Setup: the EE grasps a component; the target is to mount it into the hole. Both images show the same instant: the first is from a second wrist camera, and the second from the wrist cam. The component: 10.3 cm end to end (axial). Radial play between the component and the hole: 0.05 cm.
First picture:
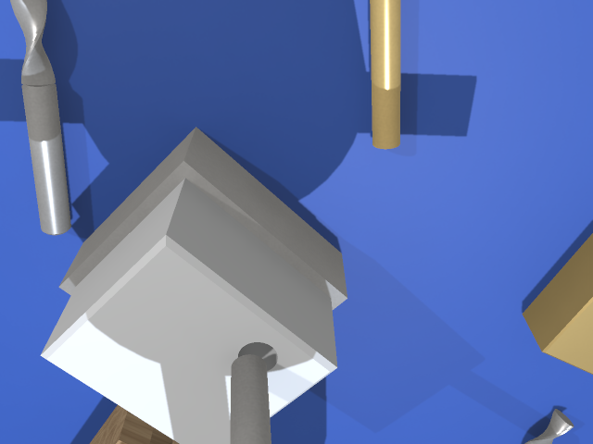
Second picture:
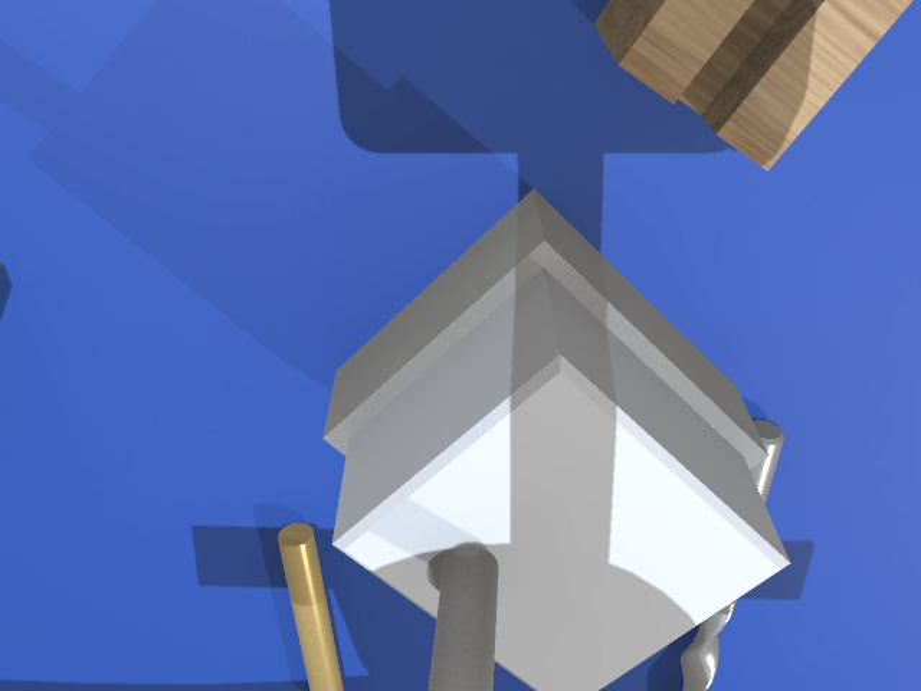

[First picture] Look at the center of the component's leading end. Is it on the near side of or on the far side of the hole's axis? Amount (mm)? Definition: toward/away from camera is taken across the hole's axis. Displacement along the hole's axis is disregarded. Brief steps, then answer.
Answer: The first picture: leading end at [248, 365], hole at [257, 357]
The second picture: leading end at [471, 563], hole at [457, 572]
Let g be the gap along the axis, d the offset away from the first picture's camera, and s the offset to the right in the first picture
s ≈ -2.0 mm
In the first picture it looks 2.1 mm out along the axis: 0.66 g + 0.75 d + 0.01 s = 2.1
In the second picture it looks -1.4 mm out along the axis: 0.67 g - 0.74 d - 0.07 s = -1.4
Solving: g = 0.4 mm, d = 2.5 mm
Final answer: far side, 2.5 mm
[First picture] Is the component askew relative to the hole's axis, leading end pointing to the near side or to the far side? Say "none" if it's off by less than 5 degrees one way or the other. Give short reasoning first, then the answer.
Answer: If it were straight, the component would be seen about 42° from end-on
It's seen about 42° from end-on
Its rear end leans 42 - 42 = 0°
Final answer: none
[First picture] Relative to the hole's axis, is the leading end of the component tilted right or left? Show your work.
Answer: Leading end at [248, 365]
20 mm back along its center line: [250, 428]
If it were straight, that would be at [243, 428]
The difference has a component of 6.7 px right
At about 4.58 px/mm, that's 6.7 / 4.58 = 1.5 mm
Its rear end leans asin(1.5 / 20) = 4° that way, so its leading end points left
Final answer: left
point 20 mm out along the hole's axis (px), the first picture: [253, 419]
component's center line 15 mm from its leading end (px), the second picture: [465, 634]
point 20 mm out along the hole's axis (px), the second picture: [457, 669]
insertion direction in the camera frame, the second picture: [-0.01, -0.49, 0.87]
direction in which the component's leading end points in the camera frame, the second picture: [0.07, -0.49, 0.87]
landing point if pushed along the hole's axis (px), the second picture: [471, 561]
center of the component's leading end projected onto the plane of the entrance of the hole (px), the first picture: [249, 364]
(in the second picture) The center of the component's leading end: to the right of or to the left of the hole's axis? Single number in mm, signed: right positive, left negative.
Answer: 2.3
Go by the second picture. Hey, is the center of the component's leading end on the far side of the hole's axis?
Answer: no
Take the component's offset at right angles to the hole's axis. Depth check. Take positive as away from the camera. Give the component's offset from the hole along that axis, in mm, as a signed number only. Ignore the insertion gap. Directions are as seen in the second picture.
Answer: -2.2
